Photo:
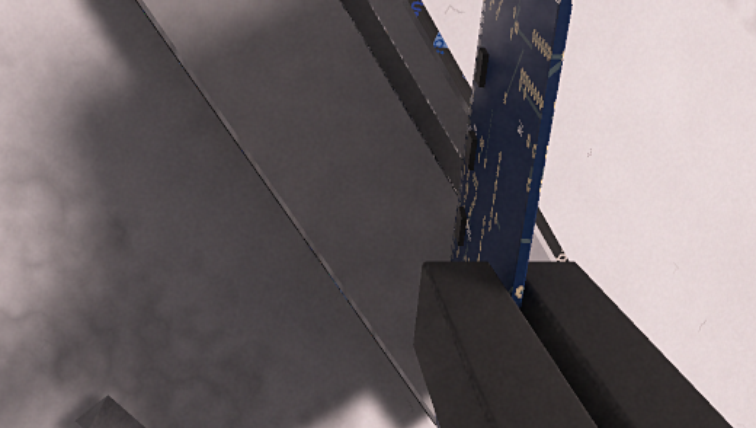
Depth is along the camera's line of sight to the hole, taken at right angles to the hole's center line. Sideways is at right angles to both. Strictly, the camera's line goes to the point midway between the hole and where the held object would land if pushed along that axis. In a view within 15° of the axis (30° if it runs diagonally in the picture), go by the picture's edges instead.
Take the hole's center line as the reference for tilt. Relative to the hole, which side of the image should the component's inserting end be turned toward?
Left
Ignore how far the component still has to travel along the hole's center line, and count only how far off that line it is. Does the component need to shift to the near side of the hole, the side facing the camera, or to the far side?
near
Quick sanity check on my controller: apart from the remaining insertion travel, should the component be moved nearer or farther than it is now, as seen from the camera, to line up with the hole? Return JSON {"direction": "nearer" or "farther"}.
{"direction": "nearer"}
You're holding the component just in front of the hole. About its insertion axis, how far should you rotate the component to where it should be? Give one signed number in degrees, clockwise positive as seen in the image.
-35.5°
